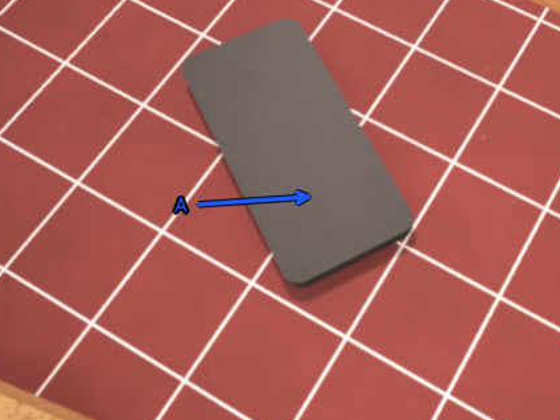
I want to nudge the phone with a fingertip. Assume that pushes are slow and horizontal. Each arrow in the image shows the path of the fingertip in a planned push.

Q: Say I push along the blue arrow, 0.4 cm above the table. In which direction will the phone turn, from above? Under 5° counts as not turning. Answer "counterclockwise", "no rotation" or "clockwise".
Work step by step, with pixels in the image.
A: The push goes from (199, 204) to (307, 196).
In the image, it goes mostly right.
The center of mass is at (293, 143).
The push's line passes below the center of mass.
Pushing right, below the center of mass, turns it counterclockwise.
Answer: counterclockwise
